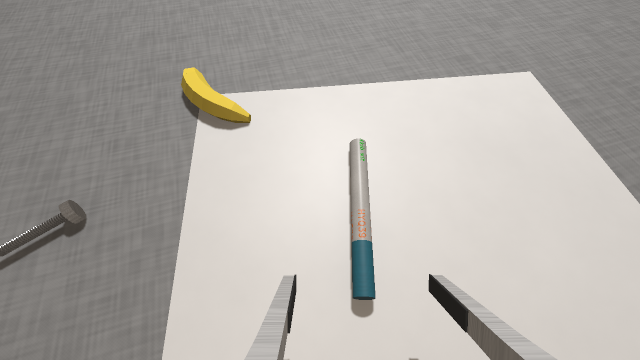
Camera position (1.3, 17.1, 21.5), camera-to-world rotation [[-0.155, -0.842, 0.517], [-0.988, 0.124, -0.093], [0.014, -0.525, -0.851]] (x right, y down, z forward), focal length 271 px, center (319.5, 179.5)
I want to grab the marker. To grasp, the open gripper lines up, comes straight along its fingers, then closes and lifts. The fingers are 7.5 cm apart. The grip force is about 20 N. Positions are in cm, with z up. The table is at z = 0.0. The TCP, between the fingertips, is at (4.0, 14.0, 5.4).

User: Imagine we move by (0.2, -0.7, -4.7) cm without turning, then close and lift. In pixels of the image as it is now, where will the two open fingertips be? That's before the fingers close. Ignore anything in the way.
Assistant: (309, 292) and (413, 291)

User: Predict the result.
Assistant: It's held firmly, and lifts cleanly.

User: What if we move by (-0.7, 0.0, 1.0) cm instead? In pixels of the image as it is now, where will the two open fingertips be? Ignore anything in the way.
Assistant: (296, 293) and (440, 292)

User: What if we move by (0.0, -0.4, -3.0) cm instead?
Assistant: (305, 291) and (418, 290)

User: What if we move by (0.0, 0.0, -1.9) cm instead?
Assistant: (298, 289) and (417, 288)

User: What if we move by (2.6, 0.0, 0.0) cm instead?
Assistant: (291, 238) and (413, 238)
